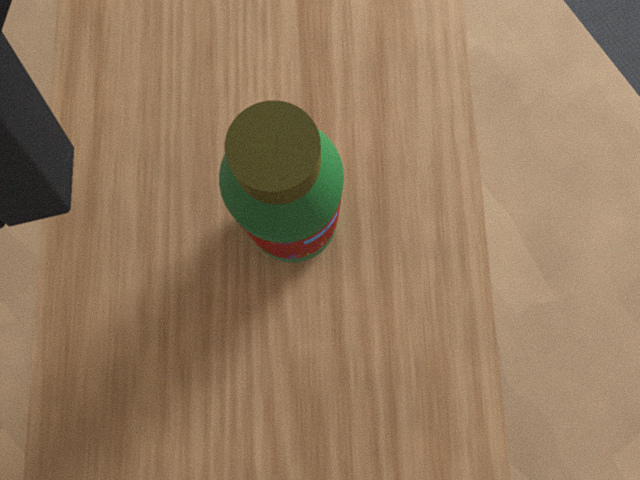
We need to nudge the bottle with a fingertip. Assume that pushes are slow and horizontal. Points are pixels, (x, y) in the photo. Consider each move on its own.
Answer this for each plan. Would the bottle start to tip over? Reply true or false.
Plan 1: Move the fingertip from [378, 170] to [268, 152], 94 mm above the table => true
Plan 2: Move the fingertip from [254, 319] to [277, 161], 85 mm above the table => true
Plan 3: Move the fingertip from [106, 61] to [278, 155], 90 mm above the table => true
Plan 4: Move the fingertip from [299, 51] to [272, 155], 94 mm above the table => true
